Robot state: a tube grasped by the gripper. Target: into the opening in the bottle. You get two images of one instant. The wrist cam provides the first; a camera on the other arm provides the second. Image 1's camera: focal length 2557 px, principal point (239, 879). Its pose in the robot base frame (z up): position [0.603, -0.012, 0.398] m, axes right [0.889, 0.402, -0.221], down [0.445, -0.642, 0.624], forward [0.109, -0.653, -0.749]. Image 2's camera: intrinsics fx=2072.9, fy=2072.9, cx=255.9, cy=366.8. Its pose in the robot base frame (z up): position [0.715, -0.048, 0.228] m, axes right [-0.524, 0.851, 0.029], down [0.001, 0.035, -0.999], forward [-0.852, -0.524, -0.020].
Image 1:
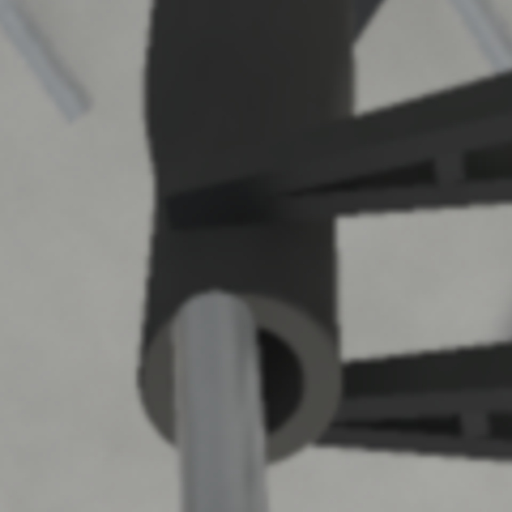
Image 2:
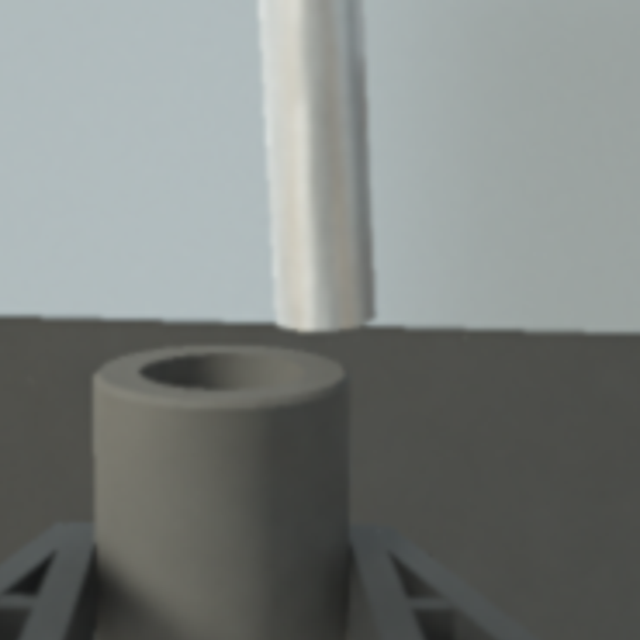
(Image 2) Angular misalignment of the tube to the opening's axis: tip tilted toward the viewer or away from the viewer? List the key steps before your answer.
If it were straight, the tube would be seen about 79° from end-on
It's seen about 76° from end-on
Its rear end leans 79 - 76 = 3° toward the viewer, so its tip points away from the viewer
Answer: away
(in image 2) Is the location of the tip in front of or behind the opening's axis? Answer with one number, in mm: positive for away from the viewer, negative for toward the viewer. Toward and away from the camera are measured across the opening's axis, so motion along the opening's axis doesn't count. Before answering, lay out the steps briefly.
Image 2: tip at (326, 317), opening at (222, 371)
Image 1: tip at (214, 329), opening at (239, 383)
Let g be the gap along the axis, d the offset away from image 2's camera, and s the offset to the right in image 2
s ≈ 6.4 mm
In image 2 it looks 3.3 mm out along the axis: 0.97 g + 0.22 d - 0.01 s = 3.3
In image 1 it looks -2.0 mm across the axis (right is positive): -0.99 d - 0.15 s = -2.0
Solving: g = 3.2 mm, d = 1.1 mm
Answer: 1.1
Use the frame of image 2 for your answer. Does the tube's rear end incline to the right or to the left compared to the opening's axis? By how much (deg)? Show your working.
Tip at (326, 317)
10 mm back along its center line: (318, 158)
If it were straight, that would be at (327, 156)
The difference has a component of 8.9 px to the left
At about 16.48 px/mm, that's 8.9 / 16.48 = 0.5 mm
Its rear end leans asin(0.5 / 10) = 3° that way, so its tip points to the right
Answer: left, 3 deg
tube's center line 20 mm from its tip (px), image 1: (222, 479)
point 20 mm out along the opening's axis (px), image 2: (221, 44)
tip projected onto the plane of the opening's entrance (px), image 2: (325, 367)
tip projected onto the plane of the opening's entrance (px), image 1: (215, 309)
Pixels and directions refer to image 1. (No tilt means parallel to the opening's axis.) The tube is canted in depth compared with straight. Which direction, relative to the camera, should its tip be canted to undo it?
Away from the camera
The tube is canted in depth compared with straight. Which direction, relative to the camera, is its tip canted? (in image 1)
Toward the camera
